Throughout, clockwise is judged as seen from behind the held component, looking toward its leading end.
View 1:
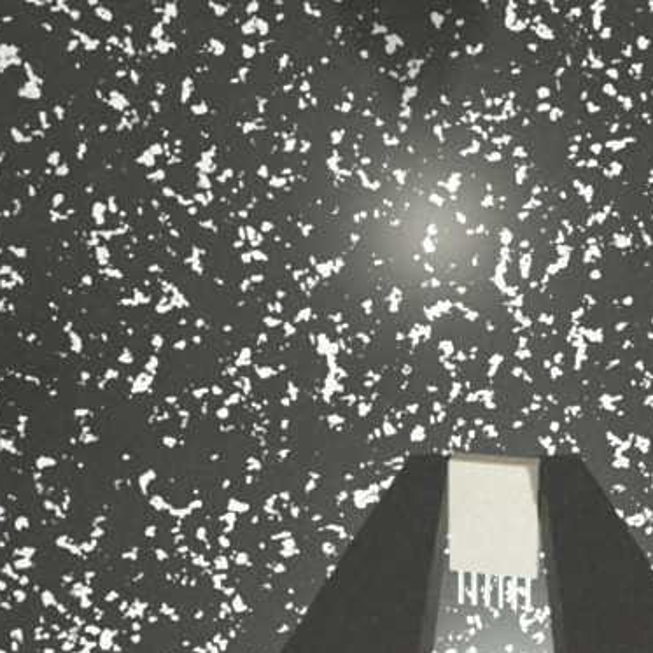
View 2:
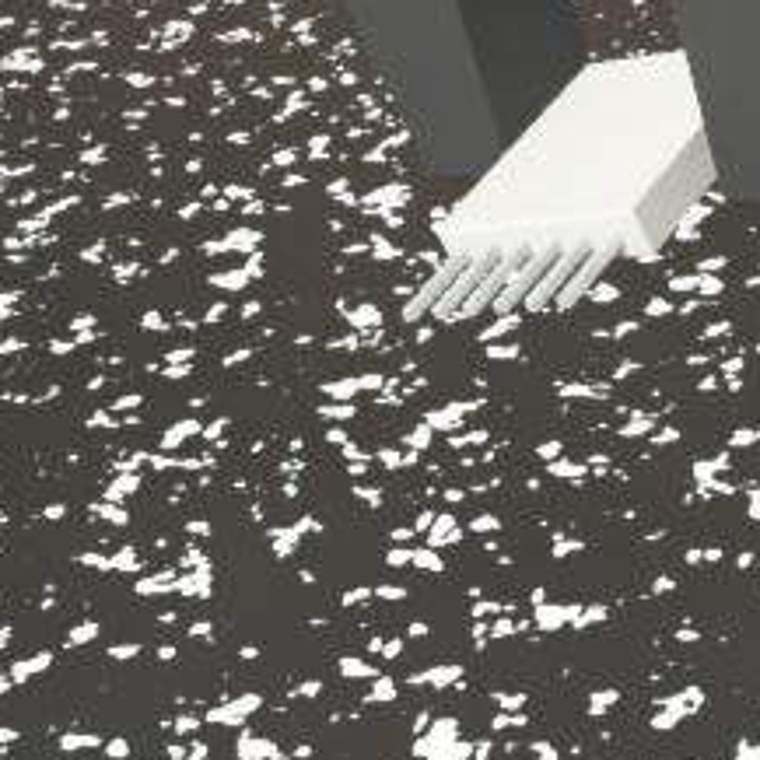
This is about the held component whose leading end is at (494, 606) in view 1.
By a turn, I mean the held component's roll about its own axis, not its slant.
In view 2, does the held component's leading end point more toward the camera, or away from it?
Toward

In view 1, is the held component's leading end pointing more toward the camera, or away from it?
Away

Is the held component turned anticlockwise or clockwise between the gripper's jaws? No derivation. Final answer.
Clockwise
